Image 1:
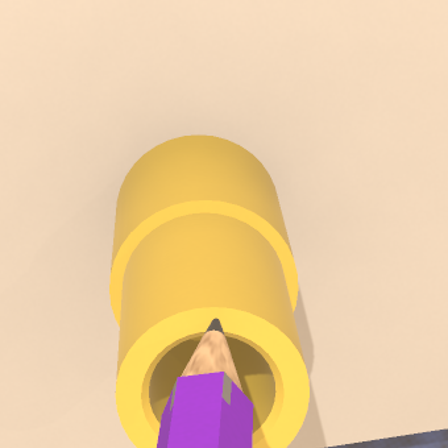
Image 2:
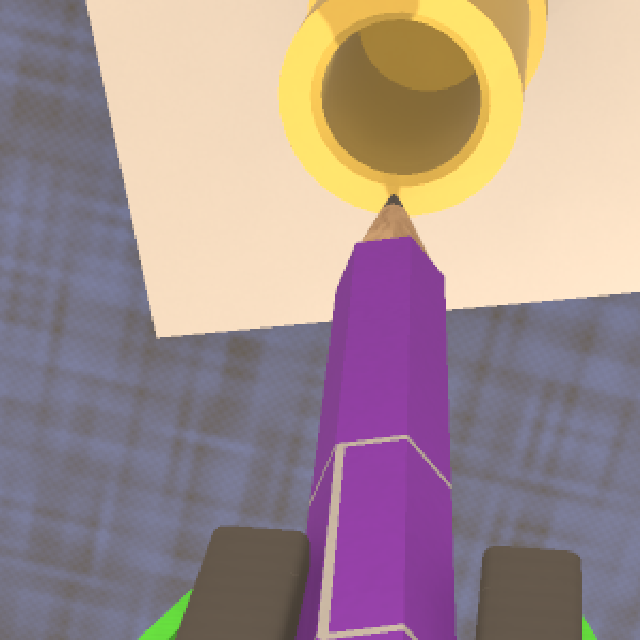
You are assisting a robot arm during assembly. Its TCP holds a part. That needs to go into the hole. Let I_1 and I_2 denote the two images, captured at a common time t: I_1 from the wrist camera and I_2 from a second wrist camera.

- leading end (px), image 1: x=215, y=321
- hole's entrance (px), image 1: x=212, y=395
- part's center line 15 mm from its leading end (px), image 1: x=210, y=375
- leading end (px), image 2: x=394, y=199
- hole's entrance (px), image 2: x=400, y=101
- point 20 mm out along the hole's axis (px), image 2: x=379, y=160
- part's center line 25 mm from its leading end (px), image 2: x=389, y=290
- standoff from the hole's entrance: 0.2 mm
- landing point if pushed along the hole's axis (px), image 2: x=394, y=198
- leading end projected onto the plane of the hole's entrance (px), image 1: x=215, y=321

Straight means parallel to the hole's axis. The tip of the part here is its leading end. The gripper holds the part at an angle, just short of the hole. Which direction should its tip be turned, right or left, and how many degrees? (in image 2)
Right, 5 degrees

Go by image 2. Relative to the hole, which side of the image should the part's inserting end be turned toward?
Right

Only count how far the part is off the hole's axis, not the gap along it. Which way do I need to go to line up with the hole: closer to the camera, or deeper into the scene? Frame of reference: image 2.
Closer to the camera.

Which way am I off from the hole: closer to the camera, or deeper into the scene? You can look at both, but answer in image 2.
Deeper into the scene.
